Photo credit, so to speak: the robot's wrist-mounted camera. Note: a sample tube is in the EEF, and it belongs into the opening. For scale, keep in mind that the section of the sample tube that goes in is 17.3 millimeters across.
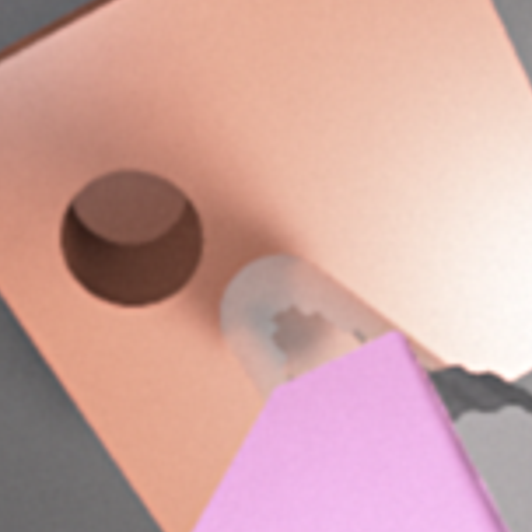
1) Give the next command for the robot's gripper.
Tilt the sample tube's back end 3° to the left and 4° toward the bottom of the picture, pivoting on its tip. Shift the sample tube 19 mm to the left and 11 mm toward the top of the picture. Then push it straight in.

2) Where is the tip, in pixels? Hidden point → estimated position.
[281, 314]

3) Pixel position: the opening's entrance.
[132, 240]

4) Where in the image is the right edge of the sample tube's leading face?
[335, 310]

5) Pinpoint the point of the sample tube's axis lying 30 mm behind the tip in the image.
[325, 362]

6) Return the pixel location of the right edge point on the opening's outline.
[203, 236]

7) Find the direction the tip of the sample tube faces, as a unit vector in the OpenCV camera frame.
[-0.29, -0.23, 0.93]

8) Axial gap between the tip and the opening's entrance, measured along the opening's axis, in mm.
Hard to tell when looking along the axis: roughly 0 to 4 mm. A look from the side would help.

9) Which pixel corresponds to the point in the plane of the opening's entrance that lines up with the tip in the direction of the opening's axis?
[280, 313]
